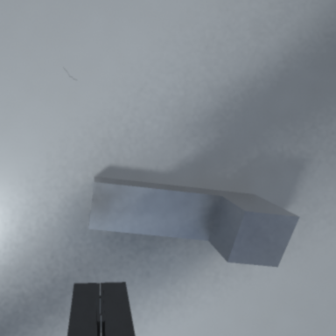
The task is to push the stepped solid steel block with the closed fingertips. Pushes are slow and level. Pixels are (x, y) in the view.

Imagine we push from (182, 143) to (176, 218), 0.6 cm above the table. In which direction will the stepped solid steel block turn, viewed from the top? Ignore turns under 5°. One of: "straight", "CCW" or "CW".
CCW
